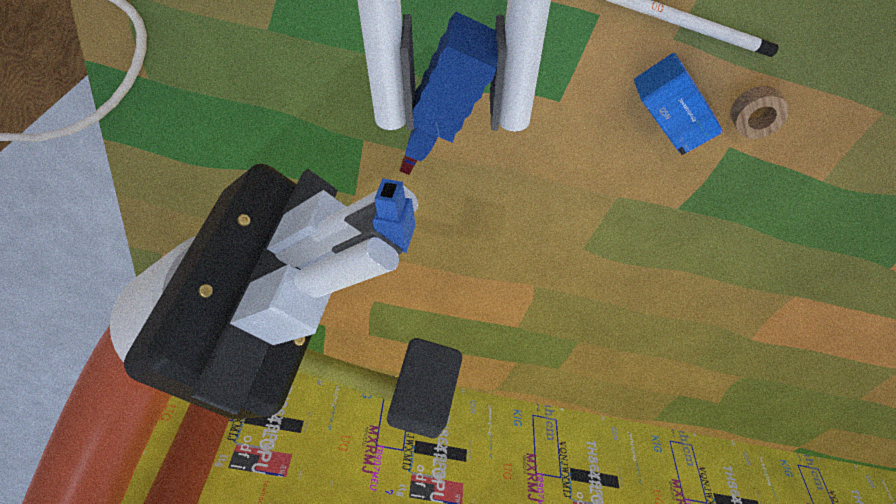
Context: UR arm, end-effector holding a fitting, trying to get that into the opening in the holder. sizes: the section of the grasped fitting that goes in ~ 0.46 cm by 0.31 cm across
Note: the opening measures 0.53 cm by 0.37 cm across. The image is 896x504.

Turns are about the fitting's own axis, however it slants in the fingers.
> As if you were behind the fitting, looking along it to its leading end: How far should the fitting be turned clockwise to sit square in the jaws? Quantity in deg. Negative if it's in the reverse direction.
-10

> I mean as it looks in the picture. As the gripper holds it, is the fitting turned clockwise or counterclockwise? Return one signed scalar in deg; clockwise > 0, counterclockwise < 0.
10
